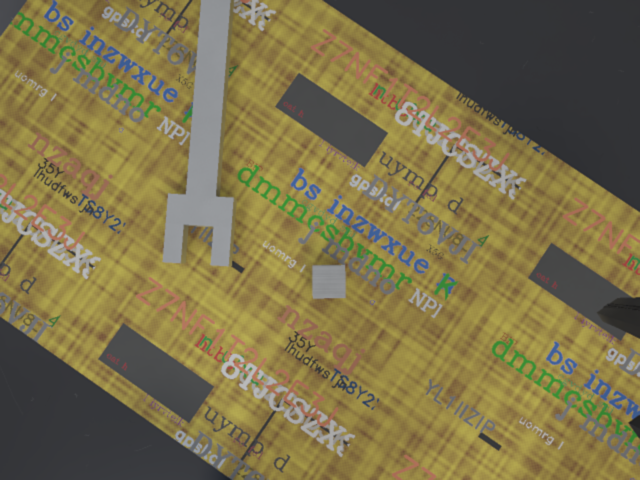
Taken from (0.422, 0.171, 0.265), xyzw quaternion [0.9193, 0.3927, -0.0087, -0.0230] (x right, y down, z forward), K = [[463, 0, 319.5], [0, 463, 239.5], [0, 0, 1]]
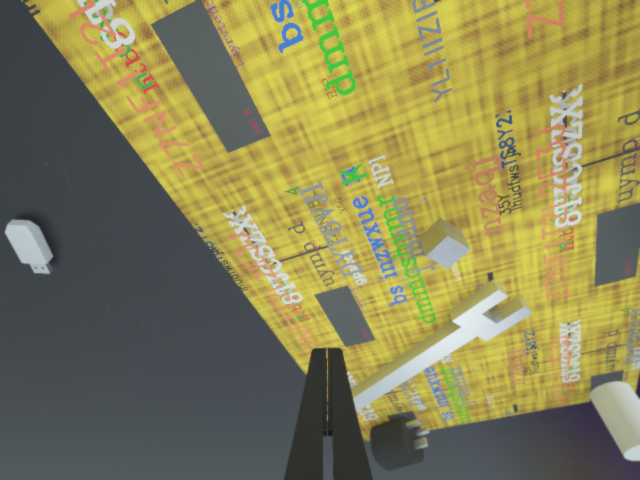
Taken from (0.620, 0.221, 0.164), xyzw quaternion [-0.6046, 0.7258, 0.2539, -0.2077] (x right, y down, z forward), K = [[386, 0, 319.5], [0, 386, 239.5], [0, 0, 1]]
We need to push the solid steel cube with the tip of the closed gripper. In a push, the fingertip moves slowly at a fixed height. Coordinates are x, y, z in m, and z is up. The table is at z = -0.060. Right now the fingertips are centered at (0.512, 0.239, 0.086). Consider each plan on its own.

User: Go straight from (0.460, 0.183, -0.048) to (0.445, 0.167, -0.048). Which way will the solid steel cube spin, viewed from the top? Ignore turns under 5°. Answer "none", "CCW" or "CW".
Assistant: CW

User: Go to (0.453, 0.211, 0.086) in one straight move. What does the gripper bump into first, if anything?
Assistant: Nothing

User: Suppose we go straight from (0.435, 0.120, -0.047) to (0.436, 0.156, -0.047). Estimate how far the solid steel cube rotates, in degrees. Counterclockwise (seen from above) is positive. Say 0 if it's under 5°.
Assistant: 0

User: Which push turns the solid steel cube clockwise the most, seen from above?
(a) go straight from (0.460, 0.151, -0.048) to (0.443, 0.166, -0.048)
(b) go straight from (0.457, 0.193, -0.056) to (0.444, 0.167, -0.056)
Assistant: (b)

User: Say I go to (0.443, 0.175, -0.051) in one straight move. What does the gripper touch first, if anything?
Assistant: The solid steel cube

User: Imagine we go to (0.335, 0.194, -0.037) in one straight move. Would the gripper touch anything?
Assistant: No

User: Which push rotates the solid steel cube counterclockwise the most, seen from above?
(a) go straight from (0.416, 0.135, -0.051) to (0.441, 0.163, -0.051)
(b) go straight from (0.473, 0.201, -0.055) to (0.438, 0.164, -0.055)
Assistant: (a)
